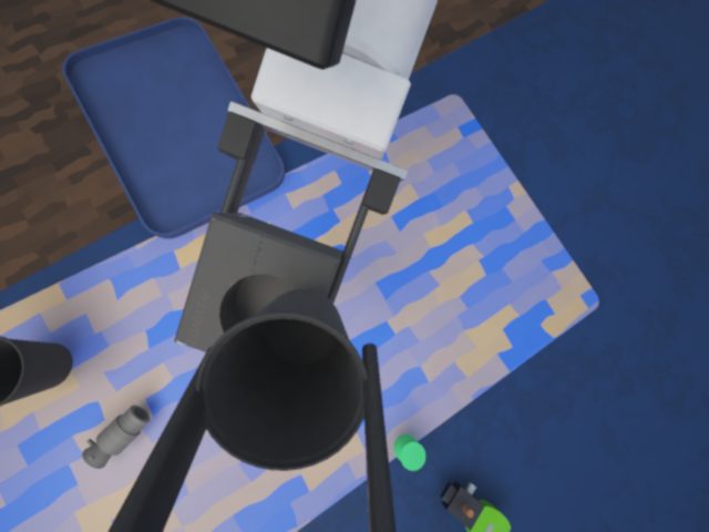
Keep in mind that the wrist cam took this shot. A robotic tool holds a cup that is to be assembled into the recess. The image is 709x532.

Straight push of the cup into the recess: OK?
No. Tilt the cup's rear end 3.1° to the left, pivoting on its tip. Move the cup 21.9 mm to the left and 2.5 mm toward the top of the picture. Then push it straight in.
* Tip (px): (302,327)
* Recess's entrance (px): (263,316)
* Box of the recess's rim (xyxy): [219, 274, 306, 357]
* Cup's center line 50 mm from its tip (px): (289,376)
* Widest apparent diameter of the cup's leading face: 79 px
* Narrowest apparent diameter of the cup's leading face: 75 px
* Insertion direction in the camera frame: [-0.01, -0.17, 0.99]
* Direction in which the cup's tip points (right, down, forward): [-0.06, -0.16, 0.98]
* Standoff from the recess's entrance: 9.0 mm
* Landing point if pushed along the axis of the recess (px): (304,321)
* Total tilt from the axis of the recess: 3.1°
